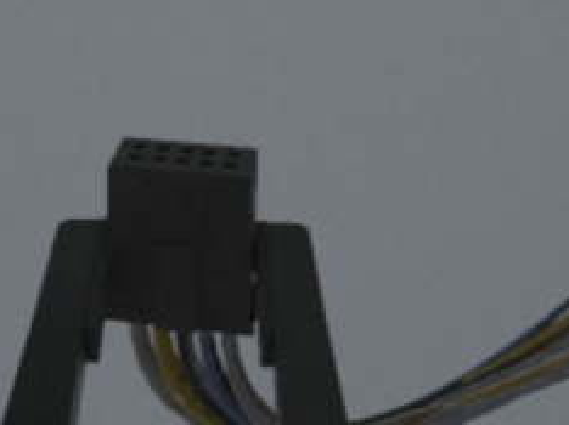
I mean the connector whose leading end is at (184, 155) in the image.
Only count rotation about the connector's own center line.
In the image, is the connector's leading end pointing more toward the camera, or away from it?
Toward
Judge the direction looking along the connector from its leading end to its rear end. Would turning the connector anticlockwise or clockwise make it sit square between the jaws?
Anticlockwise
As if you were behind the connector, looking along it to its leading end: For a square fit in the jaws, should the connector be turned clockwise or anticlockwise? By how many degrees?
8° clockwise
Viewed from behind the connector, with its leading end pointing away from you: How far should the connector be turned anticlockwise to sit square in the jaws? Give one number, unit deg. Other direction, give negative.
-8
